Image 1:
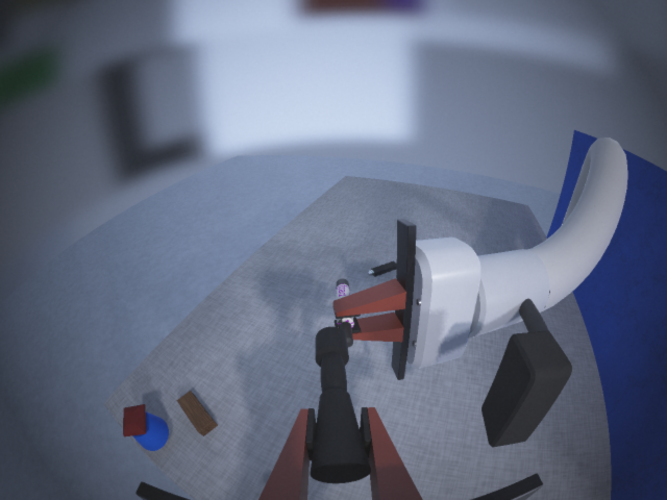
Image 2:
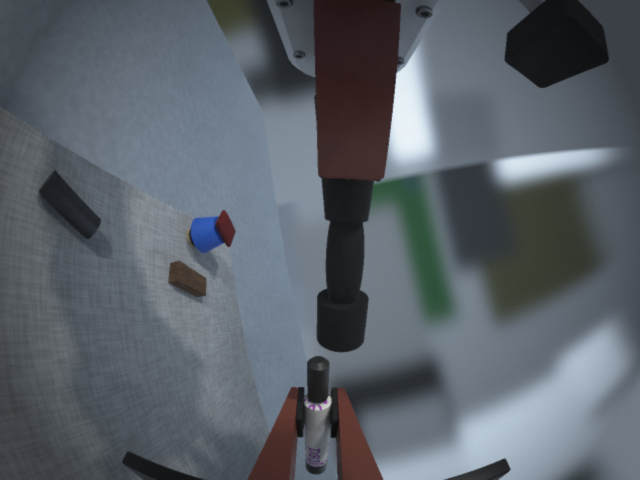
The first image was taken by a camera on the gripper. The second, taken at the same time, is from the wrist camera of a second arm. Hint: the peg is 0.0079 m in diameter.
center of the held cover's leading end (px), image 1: (330, 338)
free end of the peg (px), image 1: (347, 344)
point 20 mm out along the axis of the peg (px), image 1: (348, 367)
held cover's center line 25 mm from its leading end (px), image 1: (332, 368)
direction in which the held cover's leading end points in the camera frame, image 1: [-0.05, -0.32, 0.95]
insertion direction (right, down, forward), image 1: [0.00, -0.32, 0.95]
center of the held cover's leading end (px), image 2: (340, 338)
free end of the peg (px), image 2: (318, 359)
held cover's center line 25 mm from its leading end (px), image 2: (344, 276)
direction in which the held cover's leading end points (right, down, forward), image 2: [-0.01, 0.97, 0.25]
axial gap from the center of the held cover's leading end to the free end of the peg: 3 mm
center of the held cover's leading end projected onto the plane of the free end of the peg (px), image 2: (339, 344)
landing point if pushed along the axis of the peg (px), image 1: (330, 335)
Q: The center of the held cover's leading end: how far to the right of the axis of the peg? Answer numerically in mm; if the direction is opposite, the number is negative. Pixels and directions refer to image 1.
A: -9
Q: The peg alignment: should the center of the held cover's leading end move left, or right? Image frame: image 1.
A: right
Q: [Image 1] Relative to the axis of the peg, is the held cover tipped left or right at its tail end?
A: right
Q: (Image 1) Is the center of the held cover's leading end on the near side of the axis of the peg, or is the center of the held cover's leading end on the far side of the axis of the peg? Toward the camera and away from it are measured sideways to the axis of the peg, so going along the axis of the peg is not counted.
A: near side
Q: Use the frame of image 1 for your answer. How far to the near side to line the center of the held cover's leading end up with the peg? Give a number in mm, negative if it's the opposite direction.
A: -8
